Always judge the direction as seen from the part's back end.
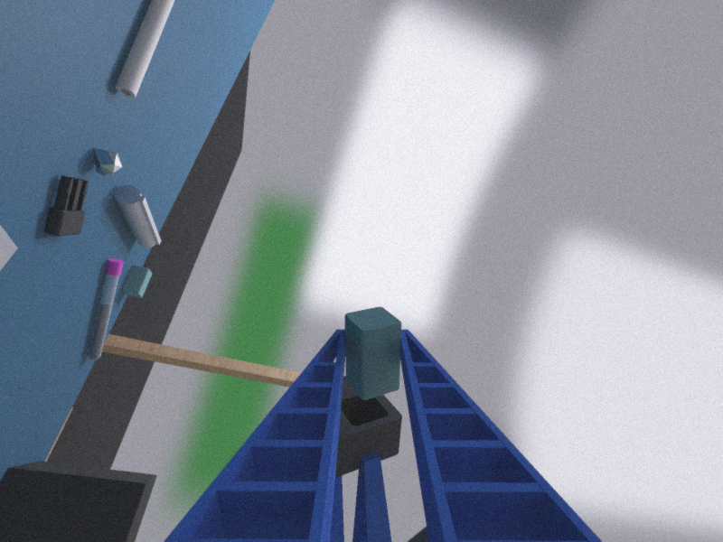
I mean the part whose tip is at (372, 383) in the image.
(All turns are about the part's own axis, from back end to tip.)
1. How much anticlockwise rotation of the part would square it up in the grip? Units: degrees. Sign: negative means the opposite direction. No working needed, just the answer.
-26
